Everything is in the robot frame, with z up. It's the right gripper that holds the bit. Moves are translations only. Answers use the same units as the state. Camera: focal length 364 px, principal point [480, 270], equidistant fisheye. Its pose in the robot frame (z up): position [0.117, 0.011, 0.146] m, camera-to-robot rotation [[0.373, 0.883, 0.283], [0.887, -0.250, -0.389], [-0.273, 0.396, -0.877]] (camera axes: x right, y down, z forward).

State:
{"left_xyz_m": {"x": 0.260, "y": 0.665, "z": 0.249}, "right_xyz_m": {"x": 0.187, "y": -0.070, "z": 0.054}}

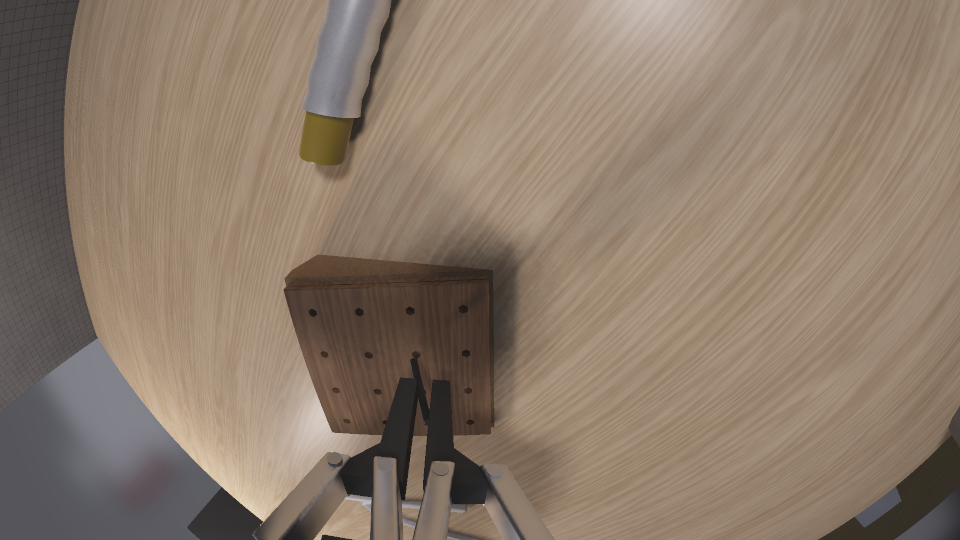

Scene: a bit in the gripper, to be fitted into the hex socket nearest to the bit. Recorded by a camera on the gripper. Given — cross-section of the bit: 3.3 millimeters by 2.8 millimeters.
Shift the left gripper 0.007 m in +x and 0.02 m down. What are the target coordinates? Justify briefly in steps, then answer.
Now at {"x": 0.260, "y": 0.665, "z": 0.249}
Move by {"x": 0.007, "y": 0.000, "z": -0.020}
x: 0.260 + 0.007 = 0.267
y: 0.665 + 0.000 = 0.665
z: 0.249 - 0.020 = 0.229
Answer: {"x": 0.267, "y": 0.665, "z": 0.229}
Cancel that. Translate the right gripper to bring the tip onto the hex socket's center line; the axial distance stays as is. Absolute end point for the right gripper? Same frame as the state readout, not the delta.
{"x": 0.189, "y": -0.070, "z": 0.054}
